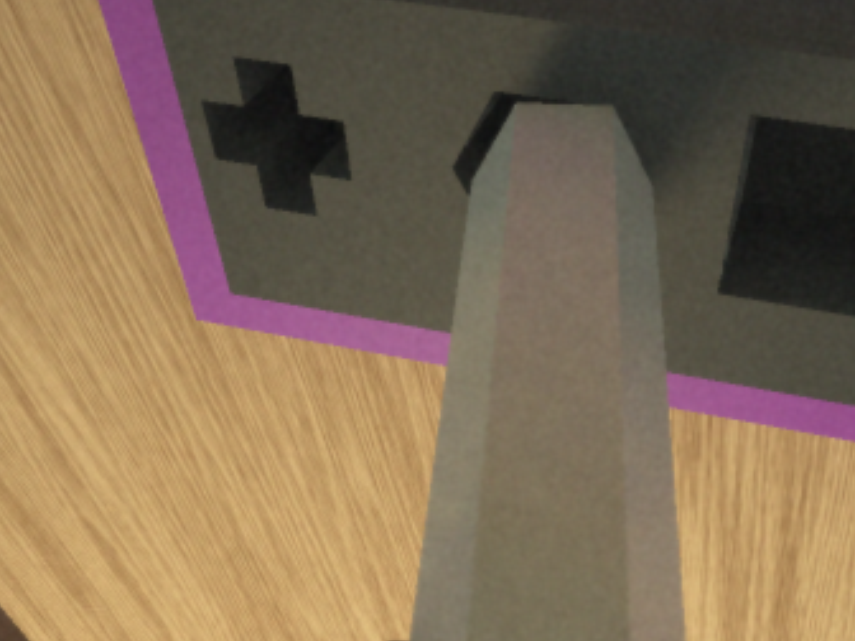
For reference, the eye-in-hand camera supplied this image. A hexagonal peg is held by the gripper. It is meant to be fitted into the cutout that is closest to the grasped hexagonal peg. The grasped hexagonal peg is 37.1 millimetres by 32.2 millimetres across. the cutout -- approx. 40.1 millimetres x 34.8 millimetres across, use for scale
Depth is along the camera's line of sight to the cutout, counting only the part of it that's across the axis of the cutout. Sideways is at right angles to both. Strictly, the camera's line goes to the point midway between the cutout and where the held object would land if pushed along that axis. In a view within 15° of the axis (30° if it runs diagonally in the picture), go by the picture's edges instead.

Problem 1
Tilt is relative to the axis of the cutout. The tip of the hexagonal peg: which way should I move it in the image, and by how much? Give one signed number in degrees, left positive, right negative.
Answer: -13°

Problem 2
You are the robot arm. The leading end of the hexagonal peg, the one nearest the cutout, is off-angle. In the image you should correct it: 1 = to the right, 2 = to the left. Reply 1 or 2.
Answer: 1

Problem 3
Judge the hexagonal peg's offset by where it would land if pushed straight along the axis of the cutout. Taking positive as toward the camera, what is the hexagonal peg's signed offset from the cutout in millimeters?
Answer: +6.8 mm

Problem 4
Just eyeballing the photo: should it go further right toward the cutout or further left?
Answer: It should go further left.

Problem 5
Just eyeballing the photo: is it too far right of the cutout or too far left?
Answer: It's too far right.

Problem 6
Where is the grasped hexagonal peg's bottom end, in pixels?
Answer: (562, 183)

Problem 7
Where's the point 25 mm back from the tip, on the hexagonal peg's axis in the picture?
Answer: (560, 254)

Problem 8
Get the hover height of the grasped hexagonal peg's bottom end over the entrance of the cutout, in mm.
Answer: 7.9

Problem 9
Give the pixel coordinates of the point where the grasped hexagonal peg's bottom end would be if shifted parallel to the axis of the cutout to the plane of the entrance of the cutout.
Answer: (571, 165)

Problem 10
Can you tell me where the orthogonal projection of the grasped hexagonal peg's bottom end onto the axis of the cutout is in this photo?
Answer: (530, 199)

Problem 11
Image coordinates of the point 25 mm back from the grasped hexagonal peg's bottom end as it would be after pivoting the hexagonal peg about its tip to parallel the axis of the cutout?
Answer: (530, 246)
